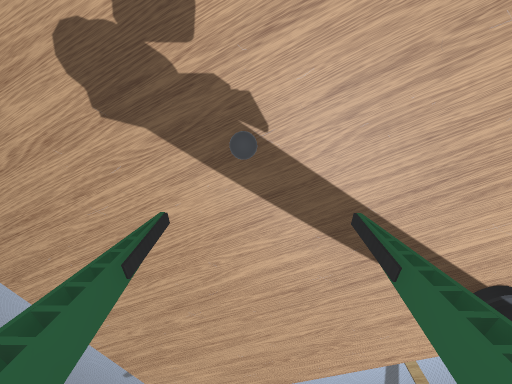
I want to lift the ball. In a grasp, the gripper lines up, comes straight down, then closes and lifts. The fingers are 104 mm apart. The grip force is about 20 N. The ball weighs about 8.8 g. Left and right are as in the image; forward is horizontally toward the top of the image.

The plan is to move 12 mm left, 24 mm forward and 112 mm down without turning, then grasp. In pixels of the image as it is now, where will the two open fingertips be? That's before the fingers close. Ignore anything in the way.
[197, 138] and [298, 138]

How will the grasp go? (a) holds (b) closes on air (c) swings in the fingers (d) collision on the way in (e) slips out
e
